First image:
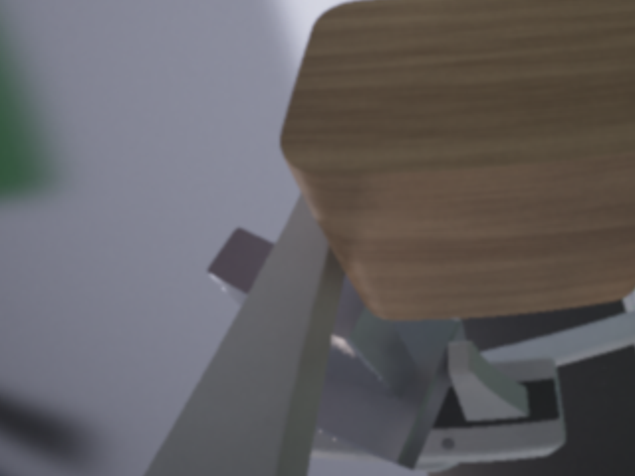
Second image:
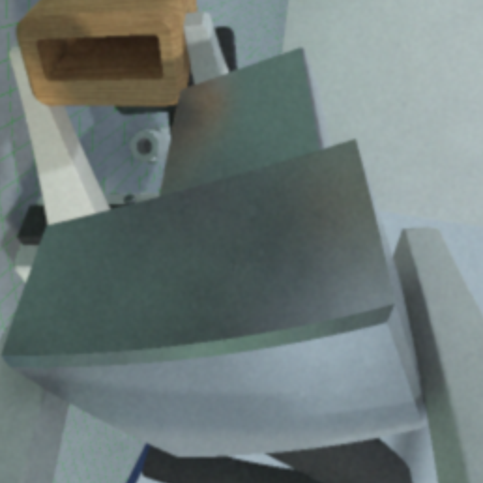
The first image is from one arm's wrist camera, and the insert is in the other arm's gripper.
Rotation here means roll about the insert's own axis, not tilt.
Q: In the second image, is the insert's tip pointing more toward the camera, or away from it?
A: Away

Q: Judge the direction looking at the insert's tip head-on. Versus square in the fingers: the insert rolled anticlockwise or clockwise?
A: Clockwise

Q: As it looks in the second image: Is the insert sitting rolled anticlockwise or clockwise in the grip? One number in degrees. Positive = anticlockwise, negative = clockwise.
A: 22

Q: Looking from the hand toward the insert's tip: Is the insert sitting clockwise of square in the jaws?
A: No
